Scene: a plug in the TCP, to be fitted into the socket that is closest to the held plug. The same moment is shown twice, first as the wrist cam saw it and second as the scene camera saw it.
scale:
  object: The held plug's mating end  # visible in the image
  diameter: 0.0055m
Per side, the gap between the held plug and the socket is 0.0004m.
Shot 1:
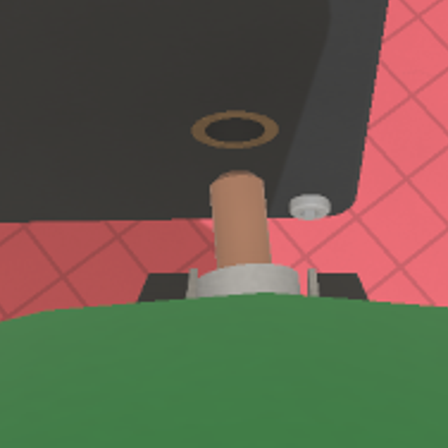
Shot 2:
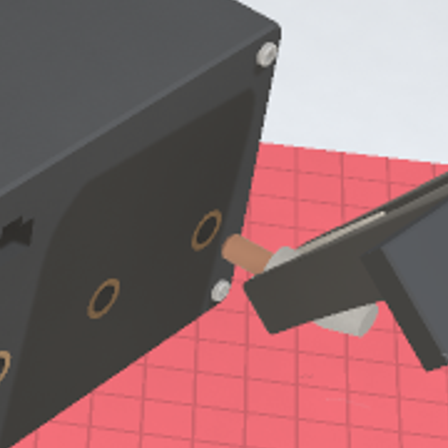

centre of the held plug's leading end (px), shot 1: (235, 178)
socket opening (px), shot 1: (235, 130)
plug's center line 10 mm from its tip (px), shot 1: (245, 271)
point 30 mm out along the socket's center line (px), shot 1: (239, 420)
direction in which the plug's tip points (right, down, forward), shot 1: [-0.10, -0.88, 0.46]
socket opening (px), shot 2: (206, 230)
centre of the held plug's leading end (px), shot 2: (227, 244)
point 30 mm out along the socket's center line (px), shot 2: (329, 305)
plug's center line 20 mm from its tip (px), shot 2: (313, 291)
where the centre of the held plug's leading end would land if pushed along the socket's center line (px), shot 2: (206, 231)
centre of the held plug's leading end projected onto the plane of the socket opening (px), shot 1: (235, 131)
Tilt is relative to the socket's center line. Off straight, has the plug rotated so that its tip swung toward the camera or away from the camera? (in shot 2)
Toward the camera
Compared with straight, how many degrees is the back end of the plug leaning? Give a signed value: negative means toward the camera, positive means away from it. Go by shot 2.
+3.8°
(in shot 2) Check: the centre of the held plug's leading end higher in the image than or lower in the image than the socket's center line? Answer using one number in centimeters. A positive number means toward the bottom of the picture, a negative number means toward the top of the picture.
0.02
